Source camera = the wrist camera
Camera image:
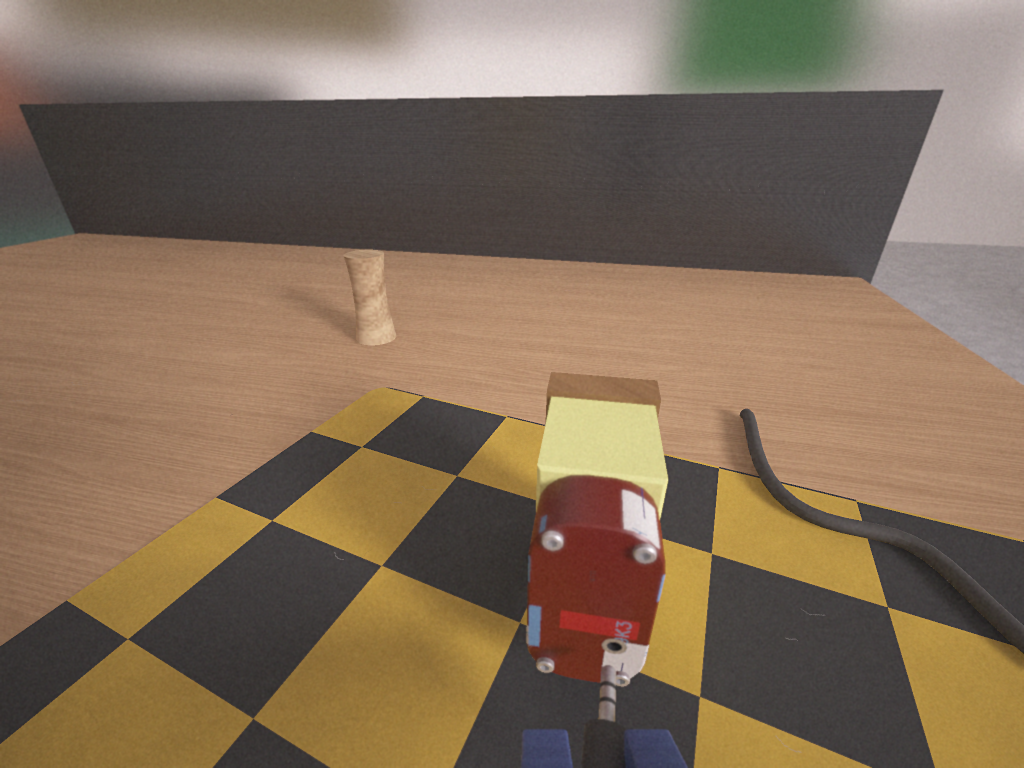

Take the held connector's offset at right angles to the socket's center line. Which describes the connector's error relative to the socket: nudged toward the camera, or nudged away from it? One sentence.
It's nudged toward the camera.

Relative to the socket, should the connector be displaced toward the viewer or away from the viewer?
Away from the viewer

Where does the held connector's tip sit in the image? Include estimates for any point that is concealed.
(608, 668)

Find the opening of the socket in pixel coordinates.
(614, 646)

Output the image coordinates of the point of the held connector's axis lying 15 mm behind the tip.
(606, 736)

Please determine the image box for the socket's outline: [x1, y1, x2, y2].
[606, 641, 622, 651]

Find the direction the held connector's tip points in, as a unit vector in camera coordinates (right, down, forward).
[0.22, -0.46, 0.86]

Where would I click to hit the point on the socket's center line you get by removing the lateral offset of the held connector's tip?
(614, 671)

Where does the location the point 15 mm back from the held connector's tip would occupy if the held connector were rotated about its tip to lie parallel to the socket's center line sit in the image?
(609, 737)

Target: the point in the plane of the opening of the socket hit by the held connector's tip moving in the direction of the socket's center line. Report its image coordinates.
(608, 643)

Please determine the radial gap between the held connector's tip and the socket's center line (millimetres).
1.7 mm
